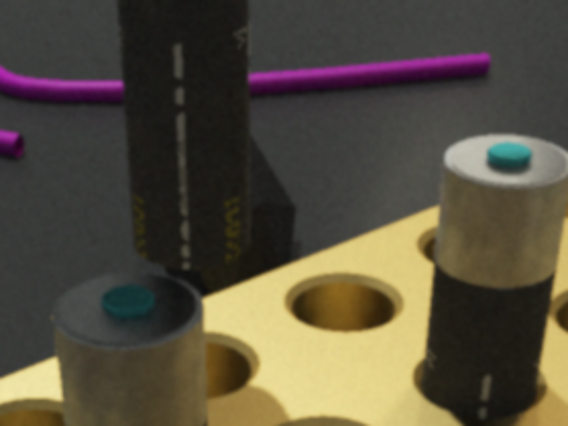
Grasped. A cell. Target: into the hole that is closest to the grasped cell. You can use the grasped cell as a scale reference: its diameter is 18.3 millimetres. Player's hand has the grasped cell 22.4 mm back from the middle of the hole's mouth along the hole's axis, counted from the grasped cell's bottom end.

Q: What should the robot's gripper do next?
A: It's lined up and straight, so guide it straight in.
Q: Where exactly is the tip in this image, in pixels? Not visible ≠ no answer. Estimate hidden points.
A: [191, 242]
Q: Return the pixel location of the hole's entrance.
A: [196, 364]
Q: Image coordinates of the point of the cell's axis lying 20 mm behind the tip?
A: [187, 118]
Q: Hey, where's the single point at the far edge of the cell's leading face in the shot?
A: [190, 216]
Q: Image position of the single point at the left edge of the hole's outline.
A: [140, 366]
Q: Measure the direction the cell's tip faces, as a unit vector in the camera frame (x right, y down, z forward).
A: [0.03, 0.78, 0.62]
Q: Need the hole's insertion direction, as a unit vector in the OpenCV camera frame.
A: [0.03, 0.78, 0.62]
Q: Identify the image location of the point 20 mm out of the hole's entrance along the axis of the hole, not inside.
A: [192, 256]
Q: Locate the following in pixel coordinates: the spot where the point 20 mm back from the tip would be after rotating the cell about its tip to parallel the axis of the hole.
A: [187, 118]
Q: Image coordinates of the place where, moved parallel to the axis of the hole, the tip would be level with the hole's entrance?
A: [195, 364]
